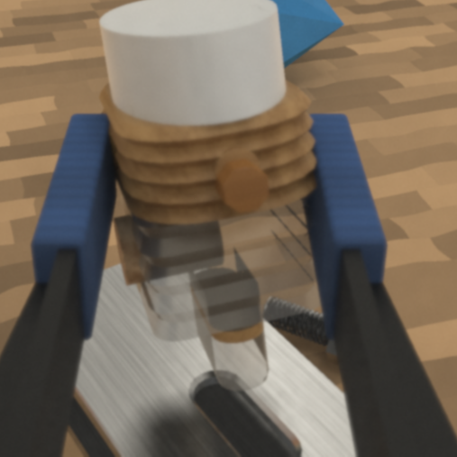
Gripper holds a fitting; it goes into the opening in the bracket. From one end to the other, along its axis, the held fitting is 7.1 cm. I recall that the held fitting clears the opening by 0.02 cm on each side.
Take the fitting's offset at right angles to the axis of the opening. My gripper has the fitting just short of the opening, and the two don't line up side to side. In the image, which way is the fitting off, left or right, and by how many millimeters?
Left, 2.6 mm
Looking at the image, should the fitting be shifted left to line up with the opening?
No
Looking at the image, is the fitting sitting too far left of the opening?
Yes
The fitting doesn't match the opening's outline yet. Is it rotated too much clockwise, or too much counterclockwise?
It's rotated too much clockwise.
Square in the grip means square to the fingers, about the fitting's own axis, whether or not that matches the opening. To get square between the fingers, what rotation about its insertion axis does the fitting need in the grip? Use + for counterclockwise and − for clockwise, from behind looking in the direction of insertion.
-13°
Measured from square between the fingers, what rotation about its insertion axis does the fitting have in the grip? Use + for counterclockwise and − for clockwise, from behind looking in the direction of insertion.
13°
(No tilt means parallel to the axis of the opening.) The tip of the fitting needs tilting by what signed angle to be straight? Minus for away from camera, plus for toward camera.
-11°
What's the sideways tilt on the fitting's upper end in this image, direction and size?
Left, 8°
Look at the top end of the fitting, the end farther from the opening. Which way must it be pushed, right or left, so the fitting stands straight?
Right
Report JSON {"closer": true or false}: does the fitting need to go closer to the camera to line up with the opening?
{"closer": true}
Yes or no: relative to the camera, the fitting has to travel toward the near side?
Yes
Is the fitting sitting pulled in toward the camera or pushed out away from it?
Pushed out away from the camera, 6.2 mm.
